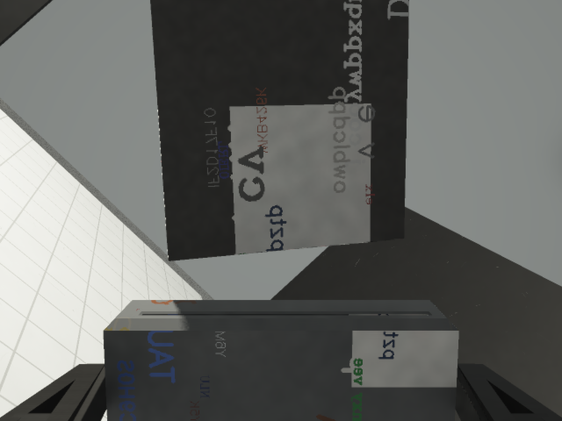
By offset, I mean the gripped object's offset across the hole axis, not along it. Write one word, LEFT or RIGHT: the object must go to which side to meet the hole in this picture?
LEFT
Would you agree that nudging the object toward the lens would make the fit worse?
No
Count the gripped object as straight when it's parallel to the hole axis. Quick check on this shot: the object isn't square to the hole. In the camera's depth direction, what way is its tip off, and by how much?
Away from the camera, 3.7°
